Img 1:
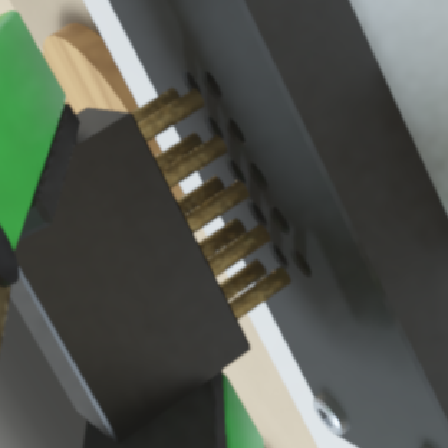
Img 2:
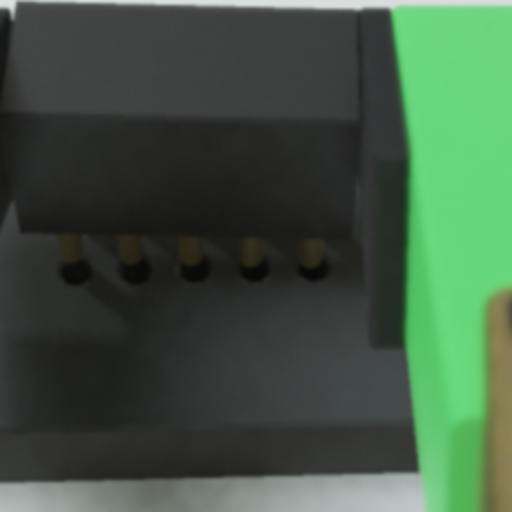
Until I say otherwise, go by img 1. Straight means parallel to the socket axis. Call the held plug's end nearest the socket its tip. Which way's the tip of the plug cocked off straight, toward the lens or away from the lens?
Away

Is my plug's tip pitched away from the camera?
Yes.

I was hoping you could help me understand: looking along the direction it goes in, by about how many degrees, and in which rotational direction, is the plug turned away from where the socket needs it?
2° clockwise

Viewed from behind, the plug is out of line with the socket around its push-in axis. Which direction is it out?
Clockwise
